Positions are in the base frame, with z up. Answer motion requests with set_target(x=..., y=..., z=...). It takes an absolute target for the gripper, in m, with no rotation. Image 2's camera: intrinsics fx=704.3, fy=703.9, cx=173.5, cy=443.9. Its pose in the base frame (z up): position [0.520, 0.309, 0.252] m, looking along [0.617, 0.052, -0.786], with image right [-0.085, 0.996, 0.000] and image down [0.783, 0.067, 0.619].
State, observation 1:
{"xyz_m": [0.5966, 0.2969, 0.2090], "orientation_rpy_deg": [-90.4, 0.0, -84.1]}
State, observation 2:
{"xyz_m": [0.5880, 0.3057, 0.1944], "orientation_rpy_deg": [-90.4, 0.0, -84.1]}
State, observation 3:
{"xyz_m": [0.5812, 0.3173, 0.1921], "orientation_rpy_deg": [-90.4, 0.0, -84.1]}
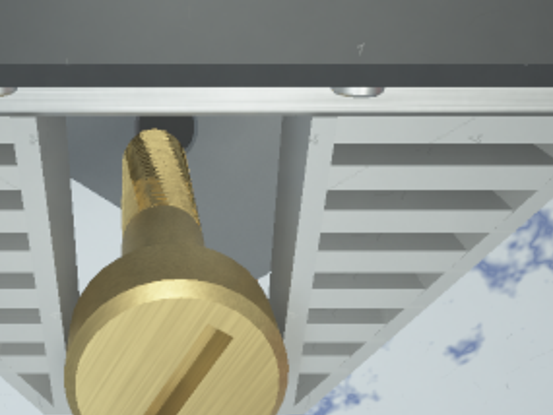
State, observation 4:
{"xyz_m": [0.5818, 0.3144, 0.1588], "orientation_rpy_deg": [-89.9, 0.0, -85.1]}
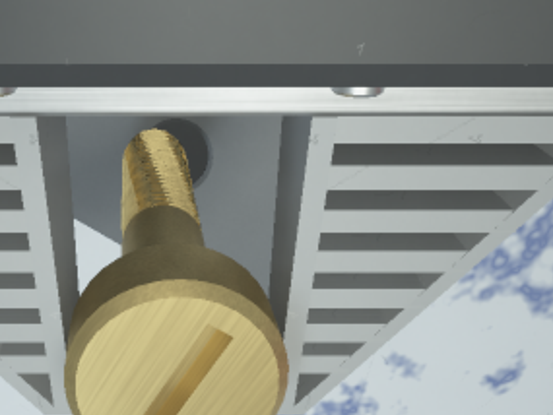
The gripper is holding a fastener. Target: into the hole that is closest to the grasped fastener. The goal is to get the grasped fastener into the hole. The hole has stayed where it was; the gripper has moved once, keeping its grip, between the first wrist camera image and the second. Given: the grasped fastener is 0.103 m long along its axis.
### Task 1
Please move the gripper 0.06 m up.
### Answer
set_target(x=0.5818, y=0.3144, z=0.2188)

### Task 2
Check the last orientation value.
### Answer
[-89.9, 0.0, -85.1]

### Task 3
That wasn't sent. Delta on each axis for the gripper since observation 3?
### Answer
[0.0006, -0.0029, -0.0333]

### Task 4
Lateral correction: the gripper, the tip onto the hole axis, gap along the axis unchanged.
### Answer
set_target(x=0.5808, y=0.3198, z=0.1588)
